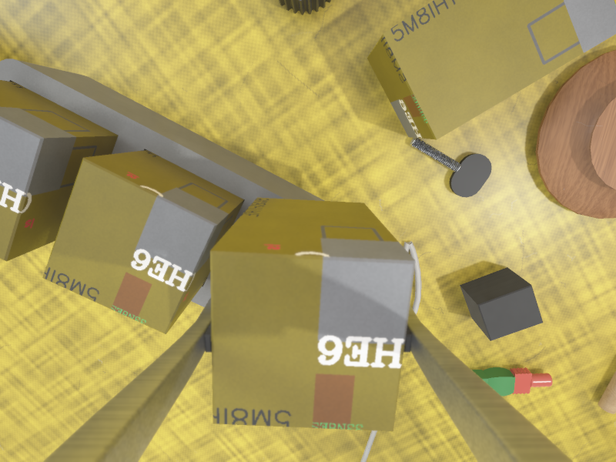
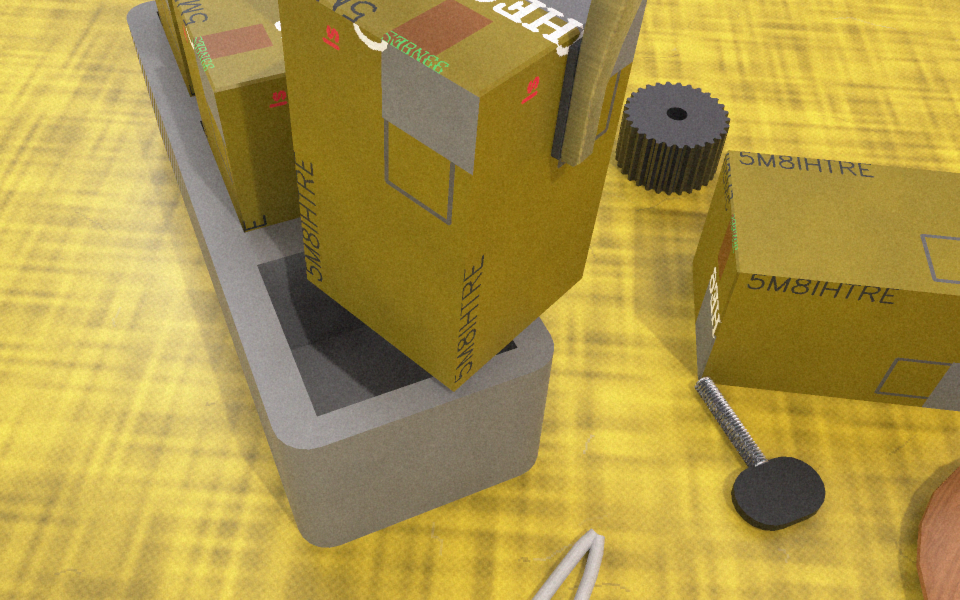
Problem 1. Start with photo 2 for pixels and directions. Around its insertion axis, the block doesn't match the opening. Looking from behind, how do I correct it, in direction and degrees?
Clockwise by 25°

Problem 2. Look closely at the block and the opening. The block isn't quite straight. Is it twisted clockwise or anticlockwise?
anticlockwise

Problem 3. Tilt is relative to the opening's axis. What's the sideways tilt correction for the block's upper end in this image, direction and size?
Left, 2°

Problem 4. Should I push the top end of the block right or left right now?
Left

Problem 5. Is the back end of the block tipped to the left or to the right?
right

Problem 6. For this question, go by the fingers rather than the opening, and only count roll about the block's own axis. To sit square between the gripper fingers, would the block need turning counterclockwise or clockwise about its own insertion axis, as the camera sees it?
Counterclockwise

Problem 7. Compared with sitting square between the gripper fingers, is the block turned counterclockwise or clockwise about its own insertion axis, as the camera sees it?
Clockwise

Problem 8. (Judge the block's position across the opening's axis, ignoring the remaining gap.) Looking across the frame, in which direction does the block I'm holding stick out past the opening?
To the right.

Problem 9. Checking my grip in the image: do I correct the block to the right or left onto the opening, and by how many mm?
Left, 17 mm

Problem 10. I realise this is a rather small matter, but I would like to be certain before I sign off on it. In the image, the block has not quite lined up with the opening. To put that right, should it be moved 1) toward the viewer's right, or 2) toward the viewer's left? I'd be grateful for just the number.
2

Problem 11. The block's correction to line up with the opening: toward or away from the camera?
Toward

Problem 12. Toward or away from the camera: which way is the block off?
Away from the camera
